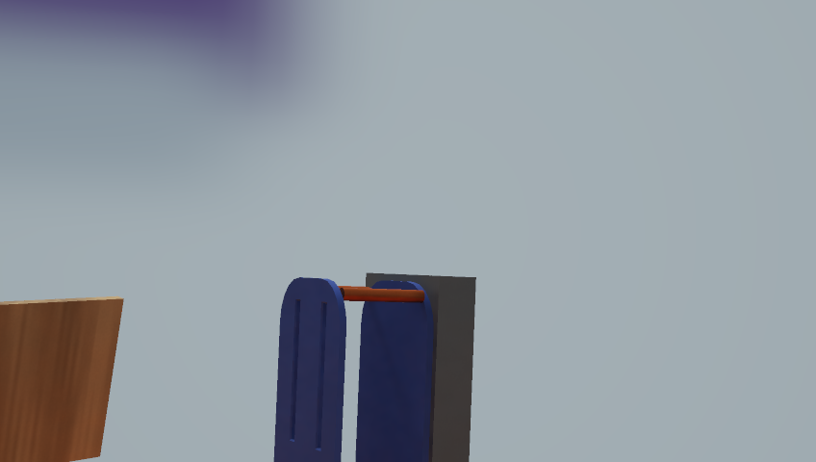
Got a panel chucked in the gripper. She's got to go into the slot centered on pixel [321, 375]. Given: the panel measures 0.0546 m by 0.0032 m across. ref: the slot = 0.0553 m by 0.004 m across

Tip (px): (109, 376)
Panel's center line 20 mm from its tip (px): (58, 382)
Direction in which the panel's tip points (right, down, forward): [0.63, 0.00, 0.78]
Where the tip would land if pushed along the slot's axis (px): (346, 375)
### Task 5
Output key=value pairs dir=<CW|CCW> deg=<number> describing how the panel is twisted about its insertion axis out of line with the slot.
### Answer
dir=CW deg=13
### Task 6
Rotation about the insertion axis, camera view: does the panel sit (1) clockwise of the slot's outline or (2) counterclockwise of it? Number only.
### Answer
1
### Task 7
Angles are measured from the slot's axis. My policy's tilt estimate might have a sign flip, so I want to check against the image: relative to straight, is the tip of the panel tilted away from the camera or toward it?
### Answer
The tip is tilted away from the camera.
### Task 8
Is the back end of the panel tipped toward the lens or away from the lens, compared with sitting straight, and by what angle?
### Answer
Toward the lens, 22°
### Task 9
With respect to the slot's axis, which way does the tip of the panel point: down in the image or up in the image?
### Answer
Up
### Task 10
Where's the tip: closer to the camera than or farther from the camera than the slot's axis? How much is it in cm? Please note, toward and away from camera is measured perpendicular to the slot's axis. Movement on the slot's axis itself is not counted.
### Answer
2.3 cm closer
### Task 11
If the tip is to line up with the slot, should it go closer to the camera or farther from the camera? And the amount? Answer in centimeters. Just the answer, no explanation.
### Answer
2.3 cm farther
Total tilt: 23 degrees
